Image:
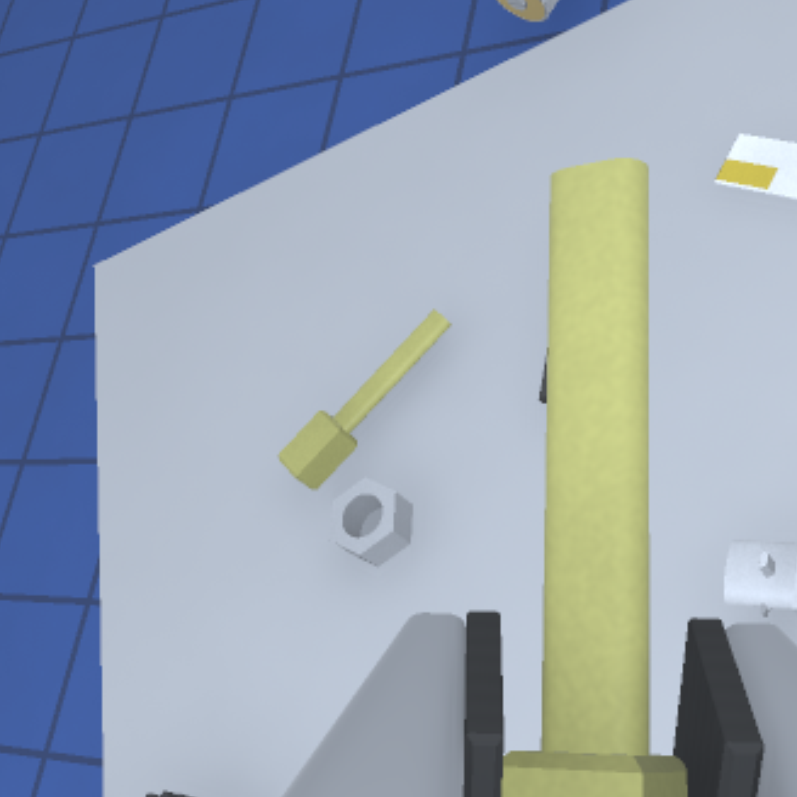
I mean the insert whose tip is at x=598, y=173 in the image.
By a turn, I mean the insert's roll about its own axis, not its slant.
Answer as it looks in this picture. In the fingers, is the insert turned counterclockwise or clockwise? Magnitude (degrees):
counterclockwise, 27.4°
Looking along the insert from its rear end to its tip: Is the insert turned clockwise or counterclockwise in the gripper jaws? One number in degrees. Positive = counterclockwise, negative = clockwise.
27.4
